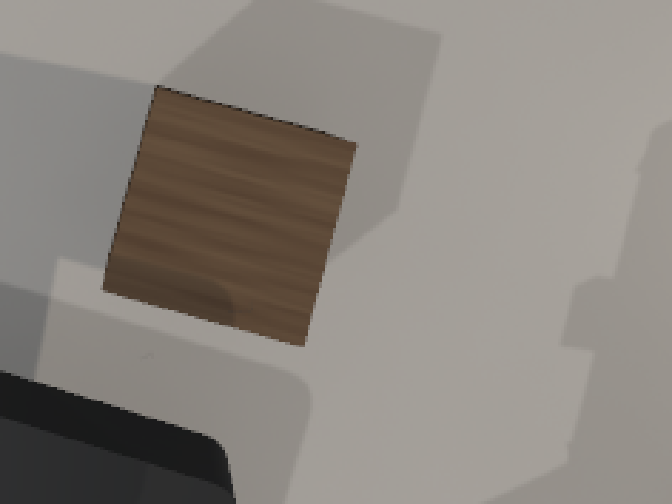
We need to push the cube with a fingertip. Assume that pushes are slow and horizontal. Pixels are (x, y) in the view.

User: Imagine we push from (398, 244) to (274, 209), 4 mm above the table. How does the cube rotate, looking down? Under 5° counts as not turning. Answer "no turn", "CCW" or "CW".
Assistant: no turn
